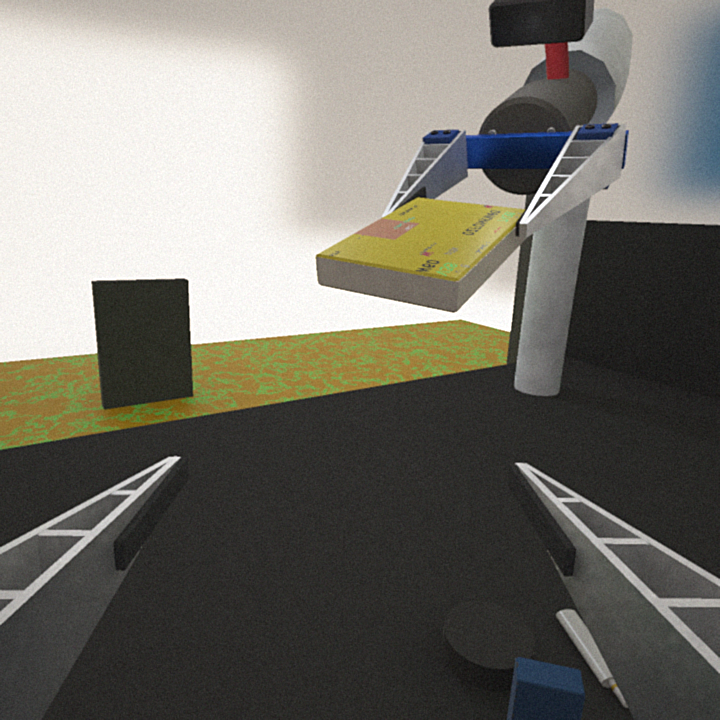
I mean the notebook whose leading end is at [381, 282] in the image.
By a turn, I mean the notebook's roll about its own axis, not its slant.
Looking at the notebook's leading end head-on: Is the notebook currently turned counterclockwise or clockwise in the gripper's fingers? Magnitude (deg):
4 degrees clockwise

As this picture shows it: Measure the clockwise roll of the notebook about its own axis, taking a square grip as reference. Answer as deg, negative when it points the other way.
4

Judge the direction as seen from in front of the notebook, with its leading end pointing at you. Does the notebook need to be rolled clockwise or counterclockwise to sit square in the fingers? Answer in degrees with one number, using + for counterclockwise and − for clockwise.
4
